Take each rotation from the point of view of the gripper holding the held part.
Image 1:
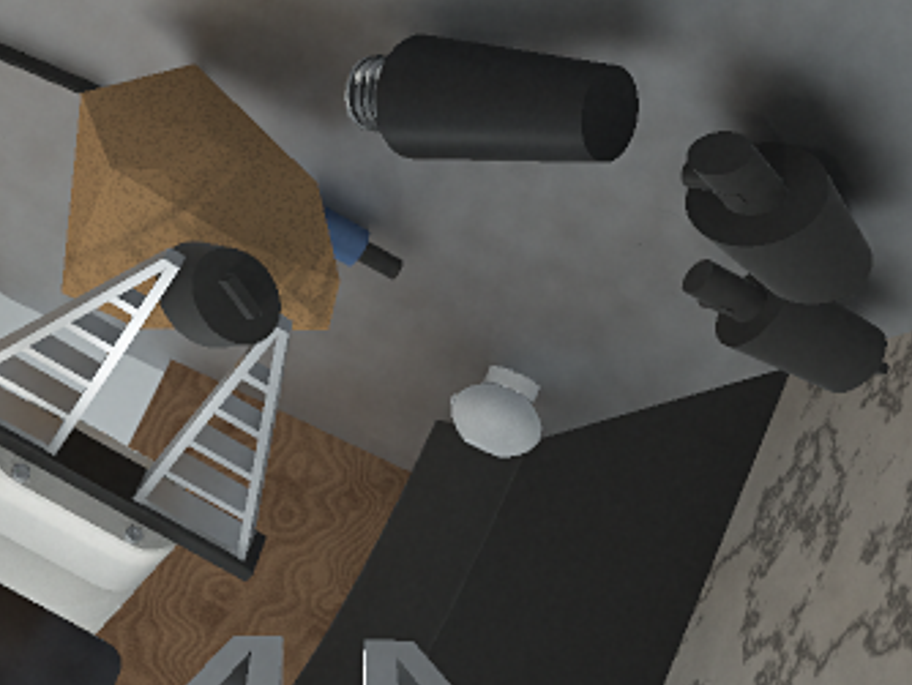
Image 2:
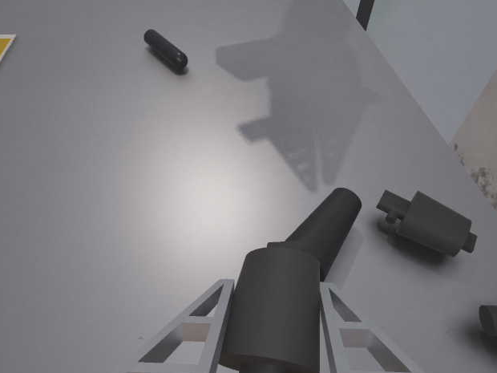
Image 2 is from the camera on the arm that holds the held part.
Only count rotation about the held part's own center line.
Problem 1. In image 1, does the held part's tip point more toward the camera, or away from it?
Toward
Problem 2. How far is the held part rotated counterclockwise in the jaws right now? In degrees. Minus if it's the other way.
+21.6
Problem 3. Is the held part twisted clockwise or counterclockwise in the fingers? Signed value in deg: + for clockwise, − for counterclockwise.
-21.6
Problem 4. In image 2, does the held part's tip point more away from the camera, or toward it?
Away
